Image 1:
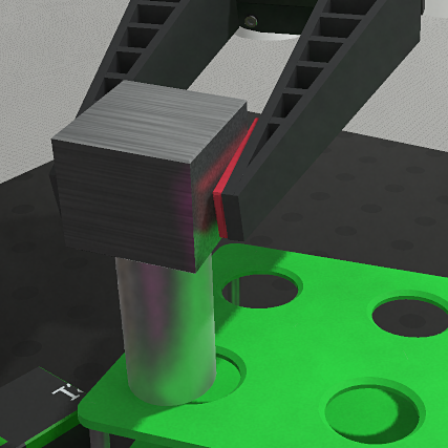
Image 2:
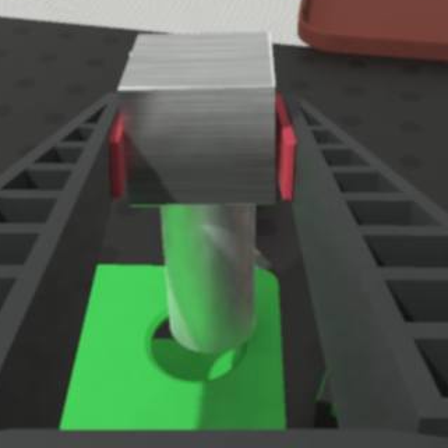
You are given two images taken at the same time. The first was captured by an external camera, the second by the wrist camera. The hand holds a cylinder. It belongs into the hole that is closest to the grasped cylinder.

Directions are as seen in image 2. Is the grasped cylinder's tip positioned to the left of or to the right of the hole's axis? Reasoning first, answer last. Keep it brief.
Bottom at (213,321), hole at (196,339)
Gap along the axis ≈ 1.6 mm
Pushed straight in, it lands at (213,325)
Its miss has a component of 17.2 px to the right
Scale that way ≈ 3.58 px/mm
Offset = 17.2 / 3.58 = 4.8 mm
Answer: right
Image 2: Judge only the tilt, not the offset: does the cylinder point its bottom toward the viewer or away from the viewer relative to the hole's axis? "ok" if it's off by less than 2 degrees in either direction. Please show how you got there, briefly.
Bottom at (213,321)
50 mm back along its center line: (205,168)
If it were straight, that would be at (211,181)
The difference has a component of 15.0 px away from the viewer
At about 2.49 px/mm, that's 15.0 / 2.49 = 6.0 mm
Its rear end leans asin(6.0 / 50) = 7° that way, so its bottom points toward the viewer
Answer: toward
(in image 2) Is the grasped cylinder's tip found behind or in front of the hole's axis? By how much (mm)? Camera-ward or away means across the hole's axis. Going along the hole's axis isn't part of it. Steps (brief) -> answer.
Image 2: bottom at (213,321), hole at (196,339)
Image 1: bottom at (172,374), hole at (195,372)
Let g be the gap along the axis, d the offset away from image 2's camera, and s the offset to the right in image 2
s ≈ 4.8 mm
In image 2 it looks 4.6 mm out along the axis: 0.64 g + 0.77 d - 0.01 s = 4.6
In image 1 it looks -0.1 mm out along the axis: 0.82 g - 0.53 d + 0.22 s = -0.1
Solving: g = 1.6 mm, d = 4.7 mm
Answer: 4.7 mm behind
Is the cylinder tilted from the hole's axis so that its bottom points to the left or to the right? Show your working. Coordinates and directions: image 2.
Bottom at (213,321)
50 mm back along its center line: (205,168)
If it were straight, that would be at (211,181)
The difference has a component of 6.0 px to the left
At about 4.05 px/mm, that's 6.0 / 4.05 = 1.5 mm
Its rear end leans asin(1.5 / 50) = 2° that way, so its bottom points to the right
Answer: right
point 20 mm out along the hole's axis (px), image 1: (193,311)
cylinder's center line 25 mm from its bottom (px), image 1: (167,303)
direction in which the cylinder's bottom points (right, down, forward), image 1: [-0.04, 0.87, 0.49]
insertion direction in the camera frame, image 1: [-0.04, 0.92, 0.38]
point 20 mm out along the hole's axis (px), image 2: (194,288)
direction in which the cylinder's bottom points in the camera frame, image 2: [0.04, 0.89, 0.45]
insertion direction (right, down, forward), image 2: [0.00, 0.83, 0.55]
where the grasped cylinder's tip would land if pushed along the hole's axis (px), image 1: (172,379)
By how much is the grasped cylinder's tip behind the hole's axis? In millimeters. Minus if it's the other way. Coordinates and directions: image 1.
-2.4
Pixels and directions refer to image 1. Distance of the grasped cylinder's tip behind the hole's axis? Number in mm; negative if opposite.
-2.4
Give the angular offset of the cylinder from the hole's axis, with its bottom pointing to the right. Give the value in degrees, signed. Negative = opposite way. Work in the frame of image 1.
1
